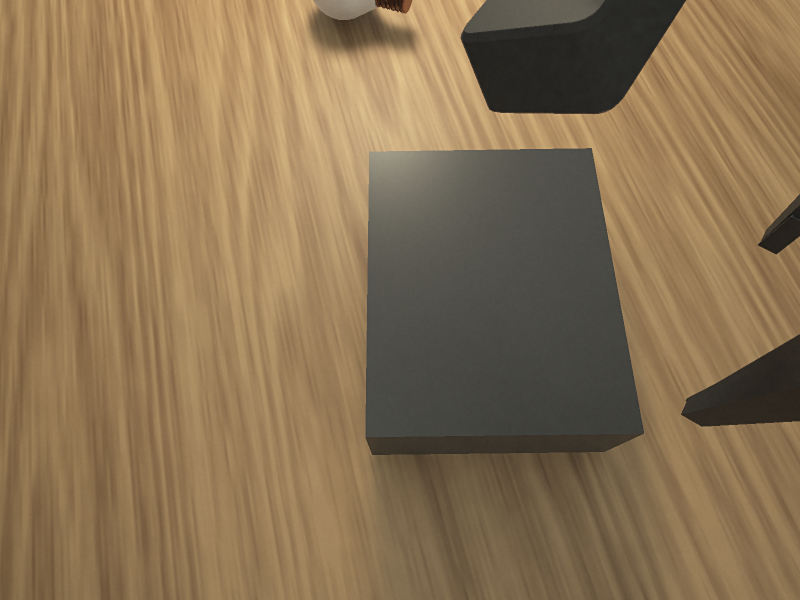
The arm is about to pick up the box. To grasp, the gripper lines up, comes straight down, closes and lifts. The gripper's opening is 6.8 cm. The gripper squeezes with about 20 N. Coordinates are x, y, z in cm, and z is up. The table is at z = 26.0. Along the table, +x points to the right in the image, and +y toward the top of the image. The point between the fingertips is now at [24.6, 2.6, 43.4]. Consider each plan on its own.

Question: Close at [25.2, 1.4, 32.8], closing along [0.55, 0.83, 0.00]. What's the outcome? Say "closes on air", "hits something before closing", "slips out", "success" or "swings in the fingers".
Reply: closes on air

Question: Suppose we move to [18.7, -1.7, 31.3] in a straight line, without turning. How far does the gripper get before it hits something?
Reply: About 13.0 cm

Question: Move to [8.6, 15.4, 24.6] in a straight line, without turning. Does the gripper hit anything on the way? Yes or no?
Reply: Yes

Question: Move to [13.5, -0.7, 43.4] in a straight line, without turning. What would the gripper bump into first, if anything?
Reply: Nothing
